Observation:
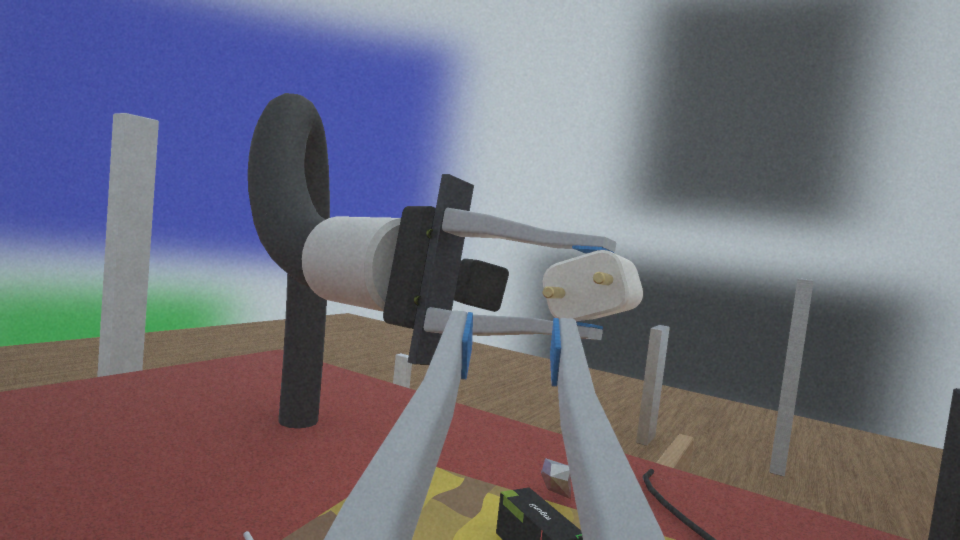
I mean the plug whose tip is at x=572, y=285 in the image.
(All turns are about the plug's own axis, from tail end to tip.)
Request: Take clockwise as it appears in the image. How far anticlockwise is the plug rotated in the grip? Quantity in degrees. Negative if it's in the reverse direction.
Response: 24
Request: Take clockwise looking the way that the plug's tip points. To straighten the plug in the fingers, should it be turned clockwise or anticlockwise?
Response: anticlockwise
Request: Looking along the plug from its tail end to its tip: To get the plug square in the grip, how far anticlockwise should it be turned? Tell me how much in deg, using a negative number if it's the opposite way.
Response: 24
